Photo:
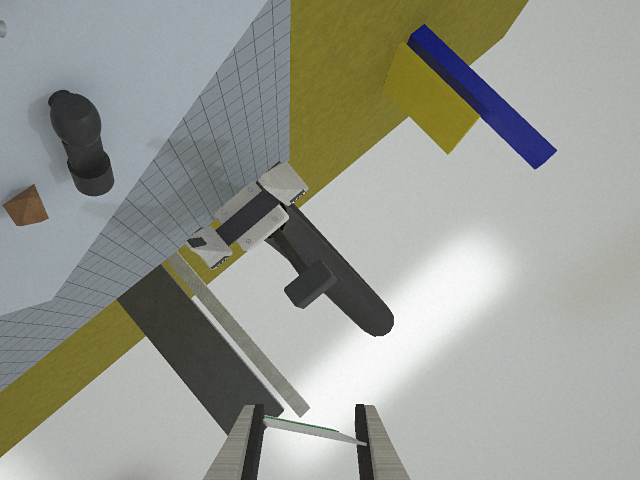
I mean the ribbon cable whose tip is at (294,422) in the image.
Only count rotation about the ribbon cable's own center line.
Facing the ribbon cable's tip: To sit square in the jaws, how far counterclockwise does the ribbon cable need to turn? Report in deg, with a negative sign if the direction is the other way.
-11
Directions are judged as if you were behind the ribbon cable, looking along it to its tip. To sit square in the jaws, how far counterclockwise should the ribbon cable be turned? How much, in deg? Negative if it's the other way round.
11
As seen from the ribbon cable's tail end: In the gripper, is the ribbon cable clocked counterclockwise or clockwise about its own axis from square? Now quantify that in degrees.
Clockwise, 11 degrees
